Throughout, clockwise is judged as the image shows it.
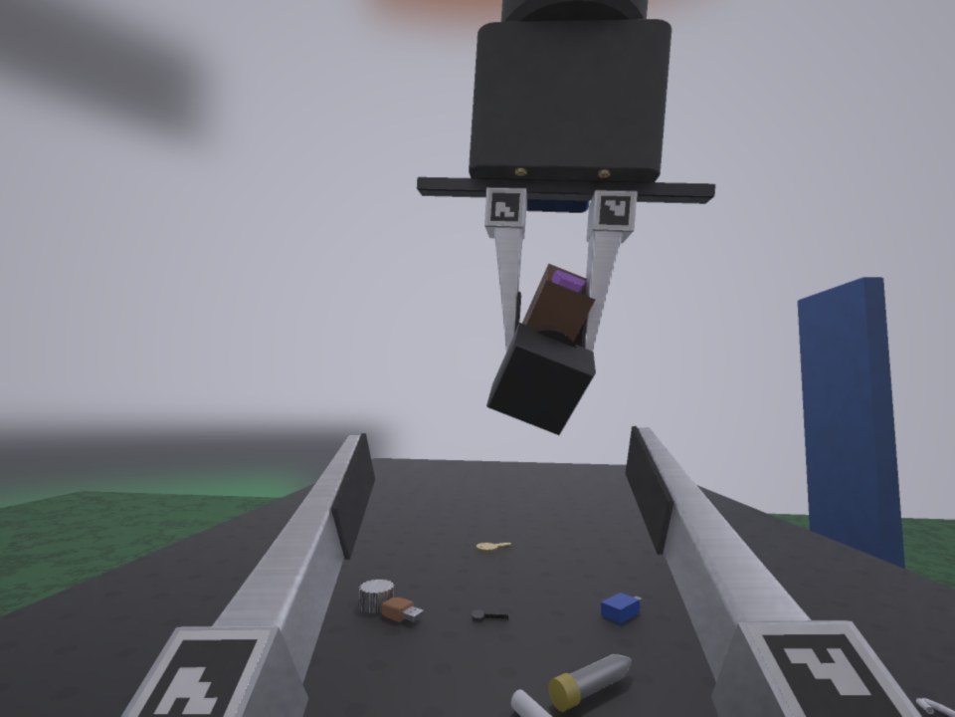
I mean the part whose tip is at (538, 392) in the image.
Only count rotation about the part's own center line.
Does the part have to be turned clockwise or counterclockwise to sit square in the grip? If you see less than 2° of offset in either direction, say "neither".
Counterclockwise
